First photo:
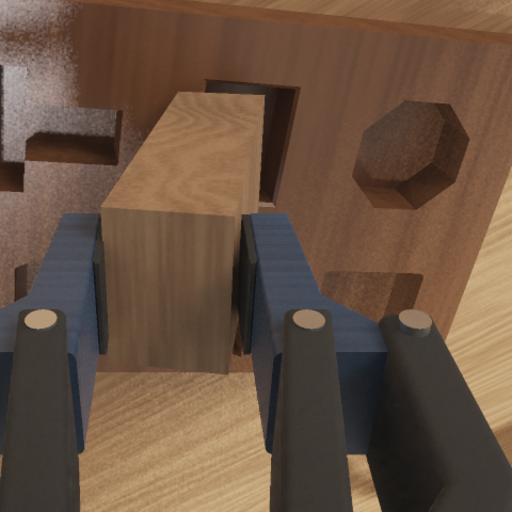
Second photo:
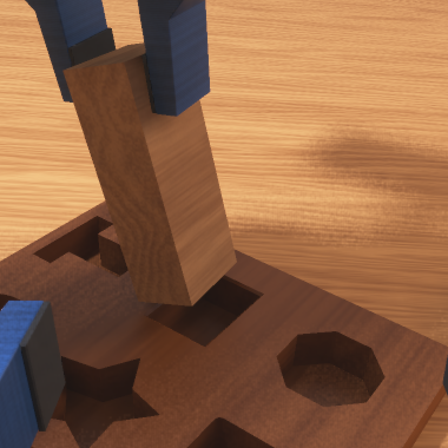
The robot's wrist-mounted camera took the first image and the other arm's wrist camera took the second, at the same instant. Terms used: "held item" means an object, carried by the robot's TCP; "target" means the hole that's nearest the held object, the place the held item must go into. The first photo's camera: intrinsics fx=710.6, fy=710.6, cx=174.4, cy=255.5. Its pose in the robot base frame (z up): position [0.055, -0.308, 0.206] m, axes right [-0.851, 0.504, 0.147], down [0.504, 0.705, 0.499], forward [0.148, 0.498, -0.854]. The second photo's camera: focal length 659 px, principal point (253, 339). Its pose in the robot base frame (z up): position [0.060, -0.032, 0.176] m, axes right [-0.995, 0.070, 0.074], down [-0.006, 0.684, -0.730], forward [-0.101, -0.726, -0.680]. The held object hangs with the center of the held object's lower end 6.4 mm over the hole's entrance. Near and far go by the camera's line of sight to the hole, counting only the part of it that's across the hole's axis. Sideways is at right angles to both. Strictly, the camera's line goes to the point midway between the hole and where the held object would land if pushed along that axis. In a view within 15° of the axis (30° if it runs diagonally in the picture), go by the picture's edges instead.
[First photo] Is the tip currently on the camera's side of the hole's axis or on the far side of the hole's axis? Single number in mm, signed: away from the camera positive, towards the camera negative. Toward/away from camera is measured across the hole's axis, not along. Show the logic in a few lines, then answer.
The first photo: tip at (219, 151), hole at (241, 146)
The second photo: tip at (188, 281), hole at (205, 303)
Let g be the gap along the axis, d the offset away from the first photo's camera, and s the offset to the right in the first photo
s ≈ -6.1 mm
In the first photo it looks -2.1 mm out along the axis: 0.43 g + 0.9 d + 0.03 s = -2.1
In the second photo it looks 8.1 mm out along the axis: 0.77 g - 0.64 d + 0.02 s = 8.1
Solving: g = 6.4 mm, d = -5.2 mm
Final answer: -5.2
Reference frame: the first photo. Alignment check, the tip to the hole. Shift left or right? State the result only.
right
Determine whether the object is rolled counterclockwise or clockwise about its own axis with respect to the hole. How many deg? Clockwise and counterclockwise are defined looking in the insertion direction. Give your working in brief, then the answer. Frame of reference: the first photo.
Across its tip, its midline runs from (178, 149) to (261, 154)
Matched to the hole, that would run from (178, 144) to (260, 159)
So it's rolled about 7° counterclockwise
Final answer: counterclockwise, 7°
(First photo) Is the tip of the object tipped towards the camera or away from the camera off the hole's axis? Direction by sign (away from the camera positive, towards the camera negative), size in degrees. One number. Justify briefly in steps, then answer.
Tip at (219, 151)
50 mm back along its center line: (191, 227)
If it were straight, that would be at (265, 237)
The difference has a component of 39.7 px towards the camera
At about 3.97 px/mm, that's 39.7 / 3.97 = 10.0 mm
Its back end leans asin(10.0 / 50) = 12° that way, so its tip points away from the camera
Final answer: 12
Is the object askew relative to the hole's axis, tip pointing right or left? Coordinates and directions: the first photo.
right
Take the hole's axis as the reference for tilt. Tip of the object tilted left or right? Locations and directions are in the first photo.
Right
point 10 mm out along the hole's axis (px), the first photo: (250, 160)
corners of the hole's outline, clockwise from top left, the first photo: (207, 82), (297, 90), (273, 204), (189, 200)
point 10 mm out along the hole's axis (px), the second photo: (205, 282)
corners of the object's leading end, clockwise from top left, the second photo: (138, 301), (186, 259), (236, 261), (192, 306)
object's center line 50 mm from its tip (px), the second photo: (151, 146)
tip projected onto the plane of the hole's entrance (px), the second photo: (188, 294)
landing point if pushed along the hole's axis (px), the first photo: (215, 143)
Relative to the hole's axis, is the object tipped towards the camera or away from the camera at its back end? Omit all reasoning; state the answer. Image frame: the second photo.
away
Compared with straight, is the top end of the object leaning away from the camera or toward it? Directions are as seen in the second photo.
Away
